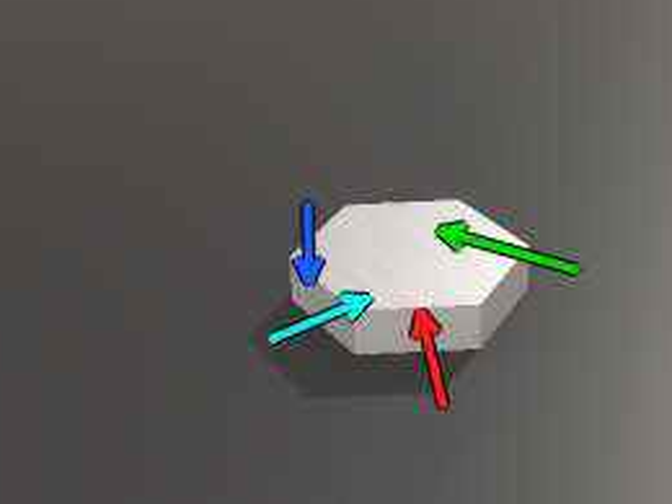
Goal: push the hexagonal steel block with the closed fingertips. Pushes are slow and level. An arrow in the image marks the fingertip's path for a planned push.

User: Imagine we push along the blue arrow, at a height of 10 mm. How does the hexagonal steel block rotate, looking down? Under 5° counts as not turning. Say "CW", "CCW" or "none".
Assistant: CCW
